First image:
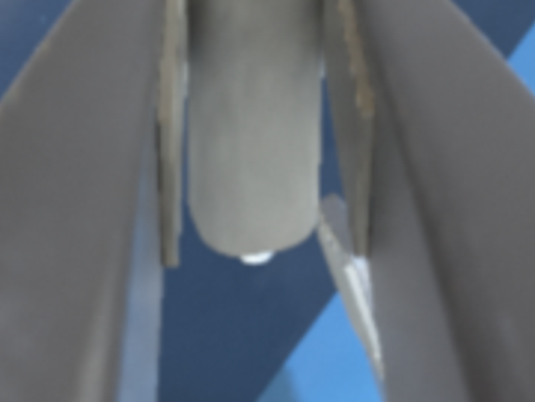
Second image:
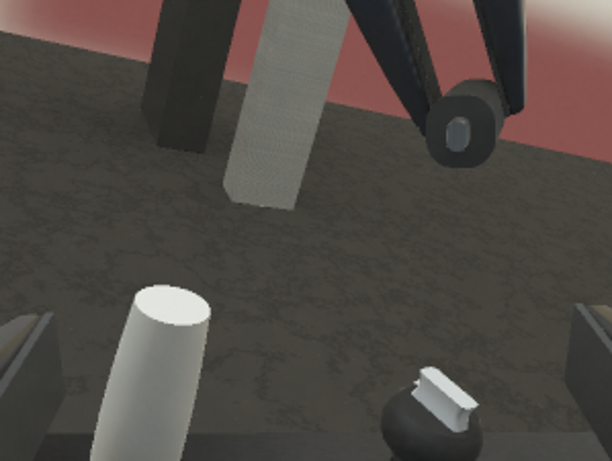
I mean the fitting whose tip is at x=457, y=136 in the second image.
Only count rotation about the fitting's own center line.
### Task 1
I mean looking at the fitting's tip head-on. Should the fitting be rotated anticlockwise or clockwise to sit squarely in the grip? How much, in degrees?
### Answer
17° anticlockwise

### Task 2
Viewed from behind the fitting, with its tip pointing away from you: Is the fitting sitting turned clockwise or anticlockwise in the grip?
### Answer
Anticlockwise

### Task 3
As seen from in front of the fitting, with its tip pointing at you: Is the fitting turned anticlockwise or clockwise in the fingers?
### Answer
Clockwise
